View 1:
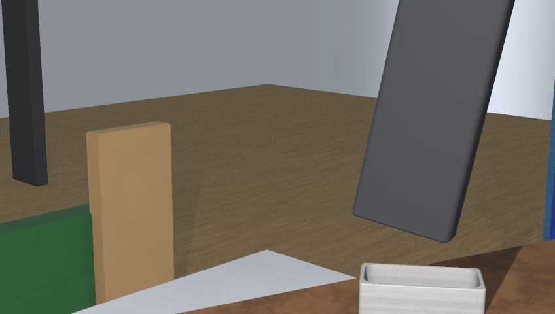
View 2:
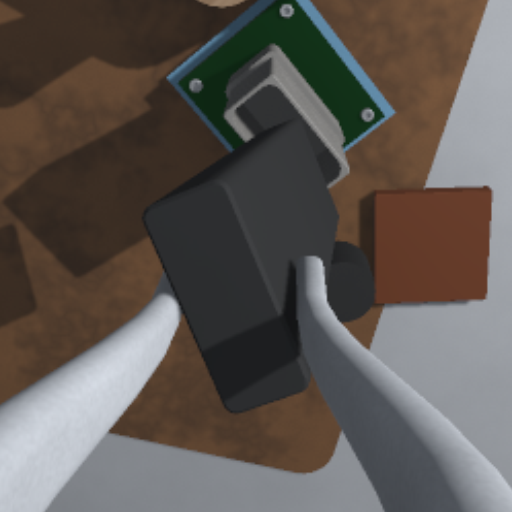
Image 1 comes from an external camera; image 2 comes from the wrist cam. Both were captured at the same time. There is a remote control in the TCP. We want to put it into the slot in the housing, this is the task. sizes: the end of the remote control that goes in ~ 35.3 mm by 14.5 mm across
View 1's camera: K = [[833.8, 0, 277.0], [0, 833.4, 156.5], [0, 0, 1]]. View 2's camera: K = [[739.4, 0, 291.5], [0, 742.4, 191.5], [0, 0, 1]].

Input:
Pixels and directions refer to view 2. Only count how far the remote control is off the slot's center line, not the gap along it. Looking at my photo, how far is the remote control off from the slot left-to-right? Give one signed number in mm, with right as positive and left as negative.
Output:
+2.8 mm

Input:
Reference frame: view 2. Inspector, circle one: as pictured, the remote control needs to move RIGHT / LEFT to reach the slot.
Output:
Left

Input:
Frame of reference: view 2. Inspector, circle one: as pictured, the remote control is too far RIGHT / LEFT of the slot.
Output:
Right

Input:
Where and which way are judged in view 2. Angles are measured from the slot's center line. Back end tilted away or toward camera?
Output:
toward

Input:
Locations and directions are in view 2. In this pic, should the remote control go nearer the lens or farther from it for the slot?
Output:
Nearer

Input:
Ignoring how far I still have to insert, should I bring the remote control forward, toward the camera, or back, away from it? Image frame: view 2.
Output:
I should bring it forward.

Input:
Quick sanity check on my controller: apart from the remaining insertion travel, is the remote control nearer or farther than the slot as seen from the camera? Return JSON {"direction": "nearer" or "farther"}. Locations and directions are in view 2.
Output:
{"direction": "farther"}

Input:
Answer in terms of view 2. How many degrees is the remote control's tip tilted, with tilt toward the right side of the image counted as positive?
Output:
6°

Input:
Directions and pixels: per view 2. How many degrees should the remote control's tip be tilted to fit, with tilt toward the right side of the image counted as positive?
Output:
-6°

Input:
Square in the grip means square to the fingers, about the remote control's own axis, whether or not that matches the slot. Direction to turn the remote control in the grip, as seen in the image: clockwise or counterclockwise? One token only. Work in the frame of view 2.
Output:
clockwise

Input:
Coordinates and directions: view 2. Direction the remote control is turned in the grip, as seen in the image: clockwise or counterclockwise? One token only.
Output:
counterclockwise

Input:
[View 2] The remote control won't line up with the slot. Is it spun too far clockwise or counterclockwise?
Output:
It's spun 16° too far clockwise.

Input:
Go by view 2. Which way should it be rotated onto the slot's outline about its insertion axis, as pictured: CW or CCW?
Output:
CCW

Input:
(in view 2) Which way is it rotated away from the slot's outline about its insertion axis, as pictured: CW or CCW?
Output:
CW
